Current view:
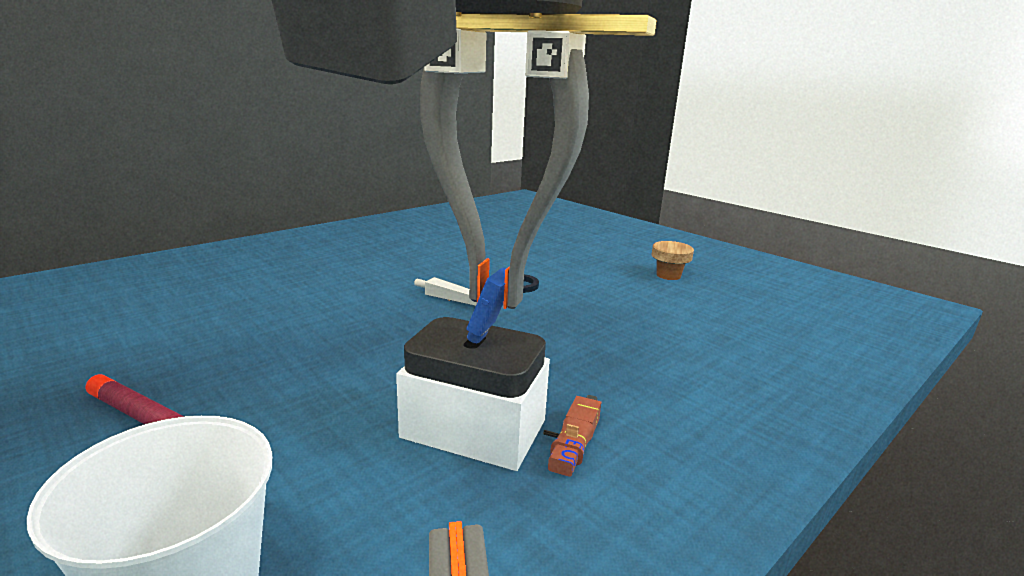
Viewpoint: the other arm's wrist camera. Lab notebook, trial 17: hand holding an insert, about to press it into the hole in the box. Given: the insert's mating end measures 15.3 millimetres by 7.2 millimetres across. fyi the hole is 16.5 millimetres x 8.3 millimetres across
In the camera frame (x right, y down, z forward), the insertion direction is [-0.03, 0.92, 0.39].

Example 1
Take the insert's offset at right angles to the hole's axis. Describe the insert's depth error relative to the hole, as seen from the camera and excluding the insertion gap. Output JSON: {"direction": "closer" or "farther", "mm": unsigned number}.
{"direction": "farther", "mm": 2.4}
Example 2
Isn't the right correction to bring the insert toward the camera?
Yes
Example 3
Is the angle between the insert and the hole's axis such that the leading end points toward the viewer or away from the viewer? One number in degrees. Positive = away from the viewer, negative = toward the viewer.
3.8
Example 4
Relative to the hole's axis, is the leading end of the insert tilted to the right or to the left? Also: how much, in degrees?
19.1° left
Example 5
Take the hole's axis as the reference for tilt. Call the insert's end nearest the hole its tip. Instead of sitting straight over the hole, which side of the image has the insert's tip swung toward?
Left
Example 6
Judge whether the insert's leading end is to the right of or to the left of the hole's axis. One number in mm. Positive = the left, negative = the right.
-0.8
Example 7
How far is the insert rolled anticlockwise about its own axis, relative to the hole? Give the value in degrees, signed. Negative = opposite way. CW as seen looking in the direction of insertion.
0.0
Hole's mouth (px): x=474, y=341
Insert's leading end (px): x=476, y=336
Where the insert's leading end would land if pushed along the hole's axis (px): x=476, y=339
